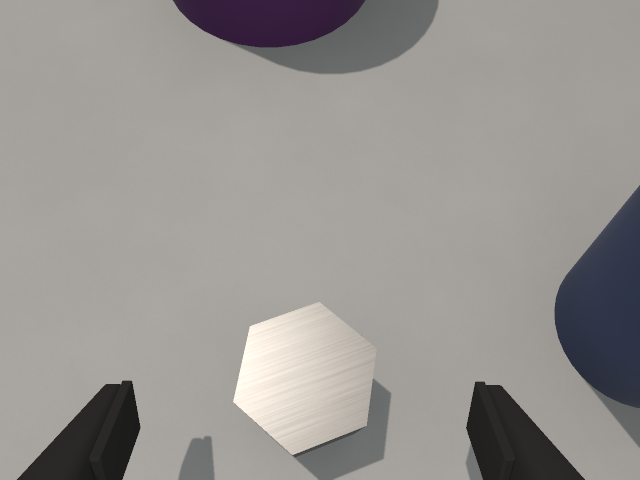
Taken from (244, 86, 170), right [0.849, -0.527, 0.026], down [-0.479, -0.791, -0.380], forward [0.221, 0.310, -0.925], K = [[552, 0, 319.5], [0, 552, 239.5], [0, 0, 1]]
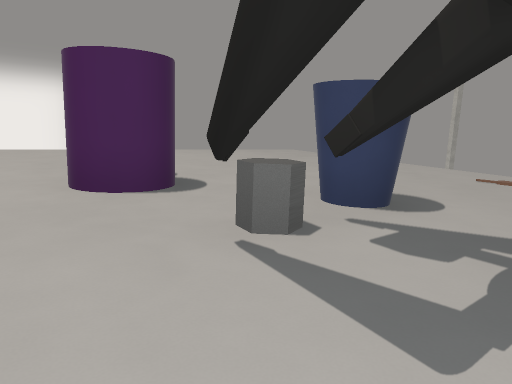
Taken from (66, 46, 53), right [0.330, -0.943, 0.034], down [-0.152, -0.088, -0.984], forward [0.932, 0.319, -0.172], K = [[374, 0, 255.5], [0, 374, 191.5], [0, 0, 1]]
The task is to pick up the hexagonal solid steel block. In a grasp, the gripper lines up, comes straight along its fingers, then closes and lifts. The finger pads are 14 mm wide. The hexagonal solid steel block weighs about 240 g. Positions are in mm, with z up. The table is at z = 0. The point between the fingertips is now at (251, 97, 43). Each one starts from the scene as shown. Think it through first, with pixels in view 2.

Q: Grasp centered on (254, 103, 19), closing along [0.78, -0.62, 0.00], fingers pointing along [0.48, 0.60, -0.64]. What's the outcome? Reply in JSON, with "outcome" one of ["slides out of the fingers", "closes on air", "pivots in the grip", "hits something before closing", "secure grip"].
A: Open fingertips: (206, 197) and (322, 188)
Their height above the table: 19 mm
Way in: clear.
The fingers overlap it by 24 mm from their tips.
Width at the pads: 31 mm
Once gripped, the pads press on it head-on.
Weight: about 240 g
Center of mass: (270, 193)
The pads can hold that.
Answer: {"outcome": "secure grip"}

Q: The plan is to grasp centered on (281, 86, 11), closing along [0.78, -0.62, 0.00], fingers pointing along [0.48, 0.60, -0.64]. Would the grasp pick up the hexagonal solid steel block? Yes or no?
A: Open fingertips: (257, 205) and (354, 196)
Their height above the table: 11 mm
Way in: a finger hits the hexagonal solid steel block at (276, 166).
Answer: No

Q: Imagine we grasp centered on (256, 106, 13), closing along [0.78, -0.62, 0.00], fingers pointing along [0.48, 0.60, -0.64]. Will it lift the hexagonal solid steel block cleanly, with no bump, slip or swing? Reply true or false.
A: Open fingertips: (202, 207) and (316, 196)
Their height above the table: 13 mm
Way in: clear.
The fingers overlap it by 30 mm from their tips.
Width at the pads: 31 mm
Once gripped, the pads press on it head-on.
Weight: about 240 g
Center of mass: (270, 193)
The pads can hold that.
Answer: true

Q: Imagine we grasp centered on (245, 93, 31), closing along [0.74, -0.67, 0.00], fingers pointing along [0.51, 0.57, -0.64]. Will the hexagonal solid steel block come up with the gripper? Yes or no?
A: Open fingertips: (214, 175) and (340, 171)
Their height above the table: 31 mm
Way in: clear.
The fingers overlap it by 6 mm from their tips.
They meet a corner or a slope.
That's too steep for friction to hold.
Answer: No

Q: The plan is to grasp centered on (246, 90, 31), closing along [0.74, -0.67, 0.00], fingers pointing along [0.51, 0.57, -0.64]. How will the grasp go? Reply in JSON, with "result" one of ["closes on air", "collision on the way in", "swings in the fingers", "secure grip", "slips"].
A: Open fingertips: (222, 174) and (347, 170)
Their height above the table: 31 mm
Way in: clear.
The fingers overlap it by 4 mm from their tips.
They meet a corner or a slope.
That's too steep for friction to hold.
Answer: {"result": "slips"}

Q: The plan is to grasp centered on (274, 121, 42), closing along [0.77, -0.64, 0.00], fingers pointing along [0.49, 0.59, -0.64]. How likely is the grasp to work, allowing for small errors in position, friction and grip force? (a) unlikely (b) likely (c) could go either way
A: Open fingertips: (192, 145) and (301, 146)
Their height above the table: 42 mm
Way in: clear.
Between the pads: nothing. They close 3 mm to the side of it.
Answer: a

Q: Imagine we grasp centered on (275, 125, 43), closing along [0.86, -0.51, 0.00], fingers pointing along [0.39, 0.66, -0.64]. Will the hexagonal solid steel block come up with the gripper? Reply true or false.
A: Open fingertips: (192, 143) and (290, 142)
Their height above the table: 43 mm
Way in: clear.
Between the pads: nothing. They close 6 mm to the side of it.
Answer: false

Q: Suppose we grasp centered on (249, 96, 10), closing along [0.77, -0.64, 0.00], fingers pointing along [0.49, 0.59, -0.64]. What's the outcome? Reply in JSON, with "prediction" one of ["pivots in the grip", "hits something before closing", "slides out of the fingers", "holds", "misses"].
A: Open fingertips: (212, 219) and (331, 206)
Their height above the table: 10 mm
Way in: clear.
The fingers overlap it by 17 mm from their tips.
Width at the pads: 31 mm
Once gripped, the pads press on it head-on.
Weight: about 240 g
Center of mass: (270, 193)
The pads can hold that.
Answer: {"prediction": "holds"}
